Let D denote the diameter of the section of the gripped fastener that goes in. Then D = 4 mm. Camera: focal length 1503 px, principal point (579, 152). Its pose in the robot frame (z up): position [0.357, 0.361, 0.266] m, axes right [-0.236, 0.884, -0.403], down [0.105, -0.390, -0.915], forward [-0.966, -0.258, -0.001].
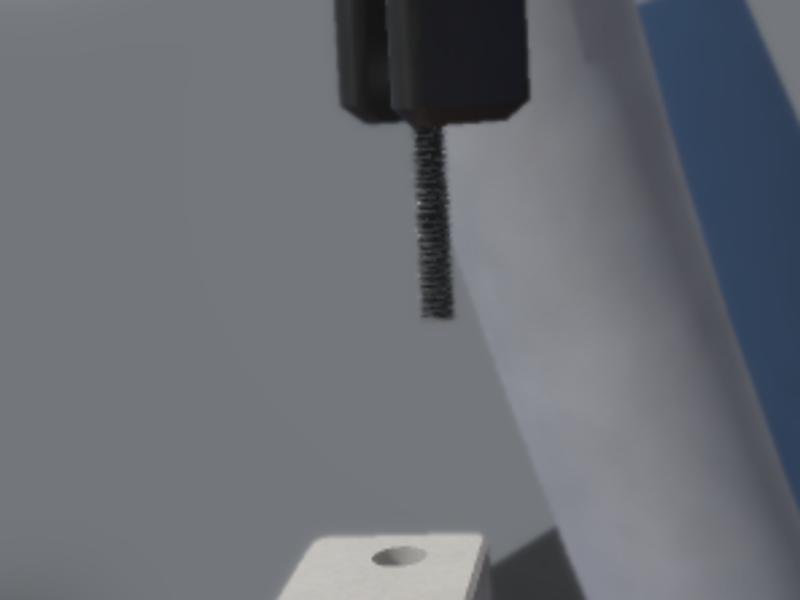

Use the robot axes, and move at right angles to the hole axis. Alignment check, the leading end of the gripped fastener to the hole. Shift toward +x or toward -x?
+x
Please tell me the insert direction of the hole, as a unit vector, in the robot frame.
[0.00, -0.38, -0.93]
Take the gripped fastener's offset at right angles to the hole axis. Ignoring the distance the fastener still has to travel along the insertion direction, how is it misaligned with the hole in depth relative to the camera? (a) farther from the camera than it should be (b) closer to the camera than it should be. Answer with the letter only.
a
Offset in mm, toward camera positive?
-7.2 mm
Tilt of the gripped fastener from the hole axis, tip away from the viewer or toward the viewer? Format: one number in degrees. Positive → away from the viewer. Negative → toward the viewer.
-1
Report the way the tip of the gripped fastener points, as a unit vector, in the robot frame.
[0.01, -0.37, -0.93]
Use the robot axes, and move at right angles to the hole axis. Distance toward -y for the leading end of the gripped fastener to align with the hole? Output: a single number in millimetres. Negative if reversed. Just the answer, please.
2.1
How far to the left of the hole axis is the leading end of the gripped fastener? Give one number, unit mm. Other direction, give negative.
-5.1
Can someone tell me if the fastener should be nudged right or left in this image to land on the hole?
It should be nudged left.
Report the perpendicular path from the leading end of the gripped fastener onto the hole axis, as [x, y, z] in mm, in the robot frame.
[8.5, -2.1, 0.9]
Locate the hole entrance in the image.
(399, 556)
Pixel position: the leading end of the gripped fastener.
(437, 318)
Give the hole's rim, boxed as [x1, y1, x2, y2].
[371, 546, 427, 566]
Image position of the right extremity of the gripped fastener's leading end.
(456, 317)
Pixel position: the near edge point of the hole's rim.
(399, 566)
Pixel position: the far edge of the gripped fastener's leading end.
(437, 315)
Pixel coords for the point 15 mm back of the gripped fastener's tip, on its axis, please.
(430, 175)
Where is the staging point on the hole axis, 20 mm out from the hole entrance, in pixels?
(388, 361)
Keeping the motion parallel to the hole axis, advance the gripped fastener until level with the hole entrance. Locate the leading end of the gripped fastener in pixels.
(448, 528)
